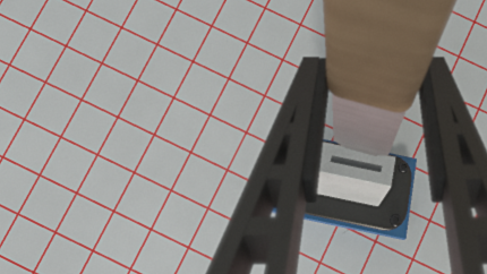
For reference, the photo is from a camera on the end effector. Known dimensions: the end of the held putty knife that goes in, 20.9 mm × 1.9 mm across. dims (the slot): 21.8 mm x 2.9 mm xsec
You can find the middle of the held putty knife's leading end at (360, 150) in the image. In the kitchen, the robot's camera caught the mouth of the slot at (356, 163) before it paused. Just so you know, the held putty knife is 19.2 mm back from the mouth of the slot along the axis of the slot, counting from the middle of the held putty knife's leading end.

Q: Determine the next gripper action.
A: Roll the held putty knife 4.0° anticlockwise, as seen from its back end. Then slide it straight in.
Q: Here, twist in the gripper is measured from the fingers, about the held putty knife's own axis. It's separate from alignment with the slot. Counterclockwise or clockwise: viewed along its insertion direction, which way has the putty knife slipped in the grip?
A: It has slipped clockwise in the grip.
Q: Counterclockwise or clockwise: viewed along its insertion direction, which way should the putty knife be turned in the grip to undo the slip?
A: It should be turned counterclockwise in the grip.
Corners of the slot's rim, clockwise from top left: (331, 155), (382, 165), (381, 172), (330, 161)
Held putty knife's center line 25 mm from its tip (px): (363, 131)
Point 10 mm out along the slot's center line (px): (358, 157)
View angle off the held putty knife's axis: 14.9°
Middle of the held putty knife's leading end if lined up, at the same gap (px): (360, 150)
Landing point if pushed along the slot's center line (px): (356, 163)
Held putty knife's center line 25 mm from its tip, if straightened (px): (366, 129)
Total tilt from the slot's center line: 2.5°
